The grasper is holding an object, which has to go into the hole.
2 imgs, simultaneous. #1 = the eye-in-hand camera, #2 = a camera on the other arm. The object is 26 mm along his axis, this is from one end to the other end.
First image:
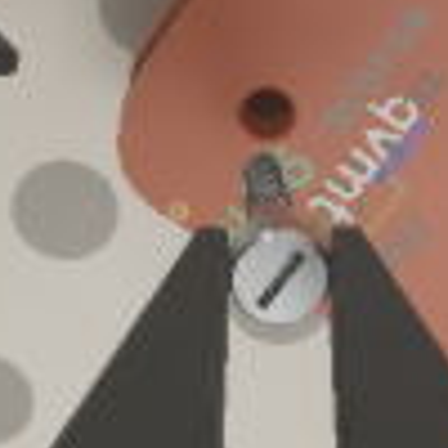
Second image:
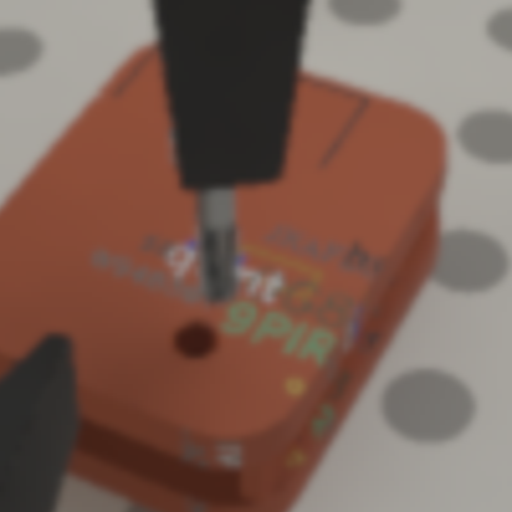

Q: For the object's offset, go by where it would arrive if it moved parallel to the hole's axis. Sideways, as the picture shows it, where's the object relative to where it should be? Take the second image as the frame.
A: Too far right
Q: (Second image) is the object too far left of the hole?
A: no
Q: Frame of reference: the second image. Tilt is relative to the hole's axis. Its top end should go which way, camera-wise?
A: Toward the camera.
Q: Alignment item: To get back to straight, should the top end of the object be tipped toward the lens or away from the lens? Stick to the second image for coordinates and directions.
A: The top end should be tipped 3° toward the lens.
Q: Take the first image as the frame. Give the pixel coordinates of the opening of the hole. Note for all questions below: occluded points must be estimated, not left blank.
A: (267, 115)
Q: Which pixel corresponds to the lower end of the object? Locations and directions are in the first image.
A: (265, 173)
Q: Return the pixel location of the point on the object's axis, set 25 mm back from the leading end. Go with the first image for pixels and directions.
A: (279, 275)
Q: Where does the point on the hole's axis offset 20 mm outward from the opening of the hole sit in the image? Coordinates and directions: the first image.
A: (266, 185)
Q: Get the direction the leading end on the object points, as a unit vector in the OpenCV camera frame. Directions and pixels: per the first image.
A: [-0.03, -0.35, 0.94]
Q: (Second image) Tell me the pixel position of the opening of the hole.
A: (195, 338)
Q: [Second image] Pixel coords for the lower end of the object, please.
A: (219, 291)
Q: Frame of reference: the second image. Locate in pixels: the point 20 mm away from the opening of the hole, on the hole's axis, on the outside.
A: (188, 228)
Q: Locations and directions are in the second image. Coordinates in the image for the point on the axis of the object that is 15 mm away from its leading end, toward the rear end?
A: (215, 200)
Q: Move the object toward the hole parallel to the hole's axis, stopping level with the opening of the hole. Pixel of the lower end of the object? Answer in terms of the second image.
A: (221, 336)
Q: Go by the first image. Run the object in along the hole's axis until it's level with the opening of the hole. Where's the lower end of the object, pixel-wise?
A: (265, 144)
